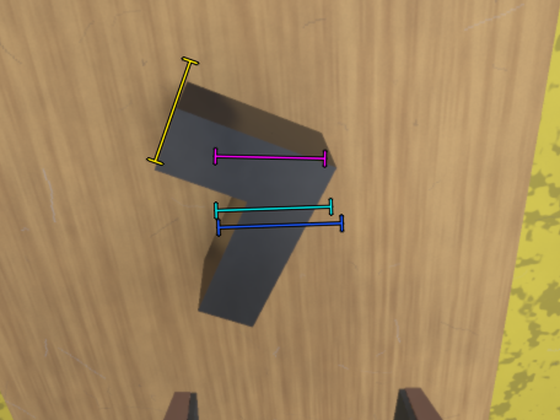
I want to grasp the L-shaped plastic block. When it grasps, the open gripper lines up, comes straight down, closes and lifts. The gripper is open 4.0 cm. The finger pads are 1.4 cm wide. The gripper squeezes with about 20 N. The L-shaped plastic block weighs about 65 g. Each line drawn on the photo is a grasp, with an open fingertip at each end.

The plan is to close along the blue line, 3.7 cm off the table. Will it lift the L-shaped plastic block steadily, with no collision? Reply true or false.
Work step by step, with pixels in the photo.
Open fingertips: [218, 227] and [341, 223]
Way in: clear.
Between the pads: nothing. They close 0.6 cm short of it.
Answer: false
